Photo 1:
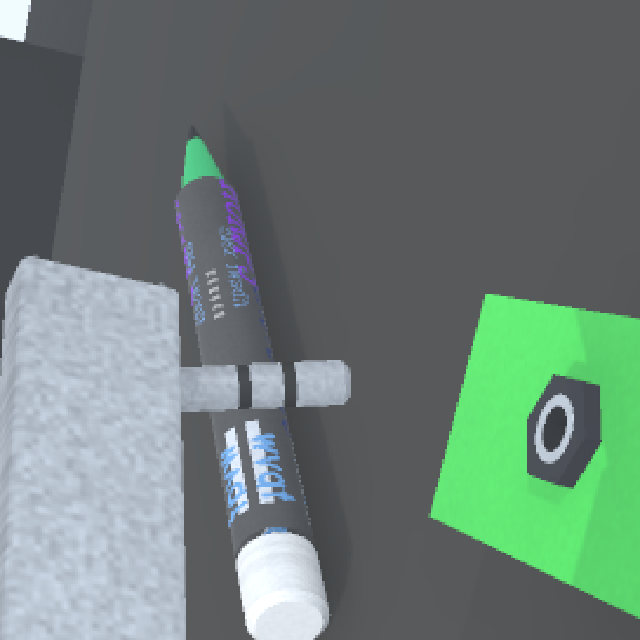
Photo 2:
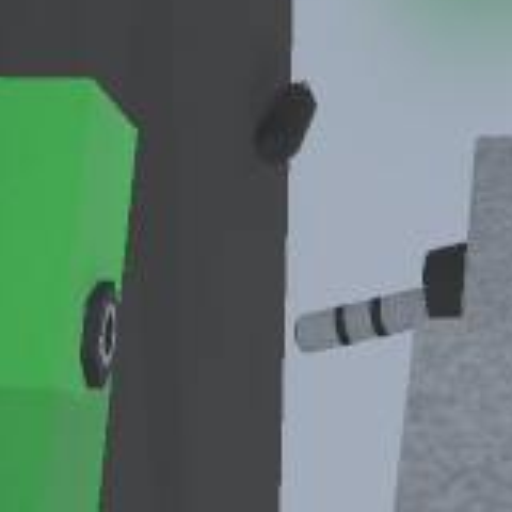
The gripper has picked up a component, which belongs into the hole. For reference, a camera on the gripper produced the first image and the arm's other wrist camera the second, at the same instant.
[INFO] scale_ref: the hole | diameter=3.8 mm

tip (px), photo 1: (348, 381)
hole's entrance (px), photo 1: (554, 428)
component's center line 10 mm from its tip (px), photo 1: (219, 387)
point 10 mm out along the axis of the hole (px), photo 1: (438, 402)
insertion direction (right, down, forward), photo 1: [0.97, 0.21, 0.14]
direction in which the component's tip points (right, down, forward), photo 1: [1.00, -0.05, -0.06]
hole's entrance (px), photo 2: (108, 334)
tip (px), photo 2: (299, 335)
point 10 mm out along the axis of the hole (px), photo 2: (216, 335)
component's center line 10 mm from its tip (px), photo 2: (400, 312)
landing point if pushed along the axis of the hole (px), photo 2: (108, 333)
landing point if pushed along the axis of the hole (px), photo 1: (554, 428)
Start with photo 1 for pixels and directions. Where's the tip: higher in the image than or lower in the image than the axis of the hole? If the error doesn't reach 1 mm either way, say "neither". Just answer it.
neither
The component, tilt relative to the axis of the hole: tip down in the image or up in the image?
up
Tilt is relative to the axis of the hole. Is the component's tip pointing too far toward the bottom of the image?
No
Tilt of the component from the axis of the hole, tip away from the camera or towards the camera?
towards
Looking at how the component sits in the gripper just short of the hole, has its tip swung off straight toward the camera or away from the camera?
Its tip has swung 12° toward the camera.
